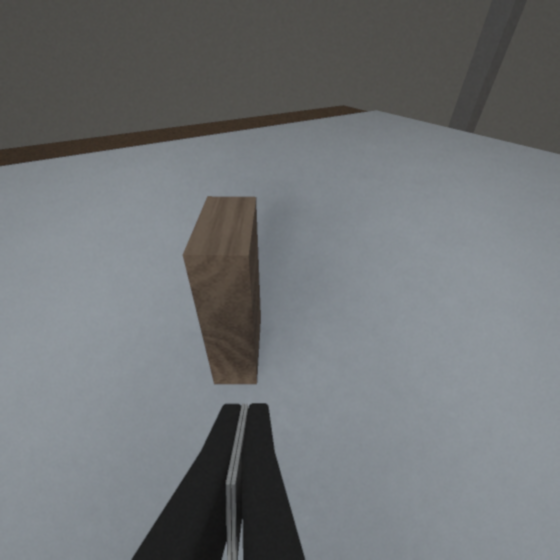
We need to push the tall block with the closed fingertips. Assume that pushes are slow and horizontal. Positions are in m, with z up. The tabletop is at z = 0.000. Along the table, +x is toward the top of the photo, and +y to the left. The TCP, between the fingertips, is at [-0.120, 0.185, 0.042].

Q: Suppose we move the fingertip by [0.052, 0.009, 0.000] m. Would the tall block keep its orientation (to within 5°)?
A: Yes.

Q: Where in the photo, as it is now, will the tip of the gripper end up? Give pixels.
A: [237, 326]

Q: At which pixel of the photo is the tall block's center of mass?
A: [233, 296]

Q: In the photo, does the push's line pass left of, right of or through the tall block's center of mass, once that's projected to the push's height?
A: Through it
